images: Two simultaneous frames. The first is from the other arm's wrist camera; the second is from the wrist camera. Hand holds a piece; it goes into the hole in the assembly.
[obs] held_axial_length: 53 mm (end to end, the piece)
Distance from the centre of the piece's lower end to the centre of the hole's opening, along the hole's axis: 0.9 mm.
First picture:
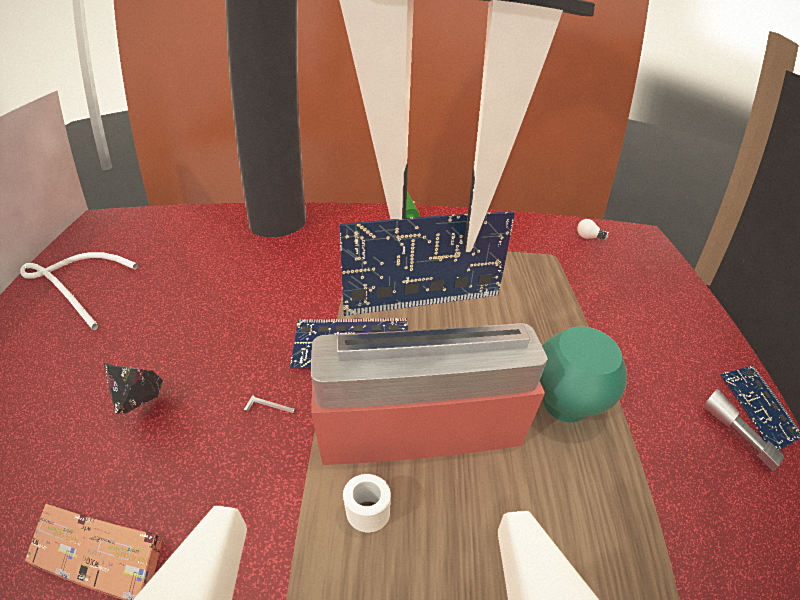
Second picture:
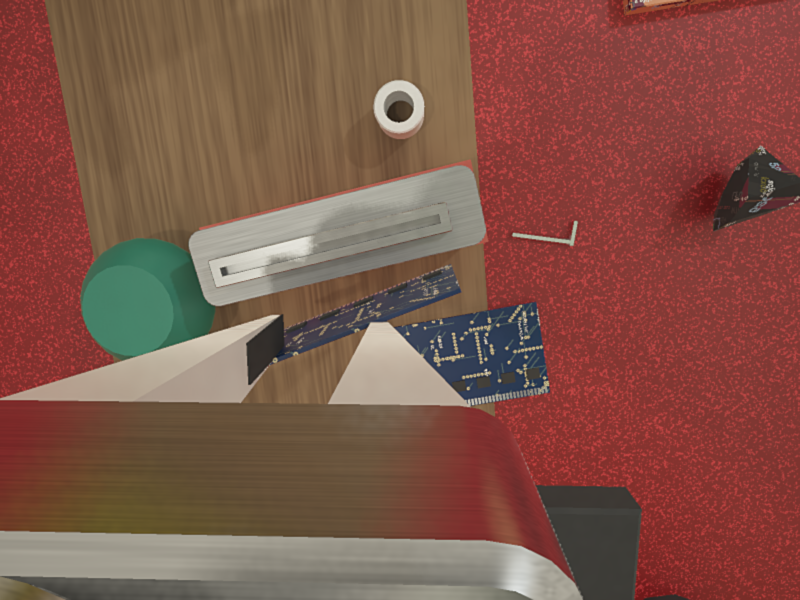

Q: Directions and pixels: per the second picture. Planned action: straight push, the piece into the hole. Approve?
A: Not yet. Twist the piece 8° clockwise, as seen from its back end. Move the piece 7.8 mm left and 24.1 mm up in the image. Then push it straight in.

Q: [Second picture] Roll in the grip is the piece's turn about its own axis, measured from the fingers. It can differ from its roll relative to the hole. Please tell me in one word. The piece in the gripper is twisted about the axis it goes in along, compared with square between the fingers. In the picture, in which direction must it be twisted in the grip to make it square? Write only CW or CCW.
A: CW
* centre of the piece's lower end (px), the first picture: (424, 304)
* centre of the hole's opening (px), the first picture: (436, 337)
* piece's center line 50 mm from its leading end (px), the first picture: (432, 222)
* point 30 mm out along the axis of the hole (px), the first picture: (441, 289)
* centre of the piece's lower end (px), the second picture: (348, 305)
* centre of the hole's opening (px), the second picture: (328, 245)
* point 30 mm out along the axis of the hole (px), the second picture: (314, 252)
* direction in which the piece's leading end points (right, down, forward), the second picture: [0.04, -0.20, 0.98]
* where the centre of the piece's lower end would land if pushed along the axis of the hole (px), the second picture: (348, 305)
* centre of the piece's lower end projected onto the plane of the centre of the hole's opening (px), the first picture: (424, 305)
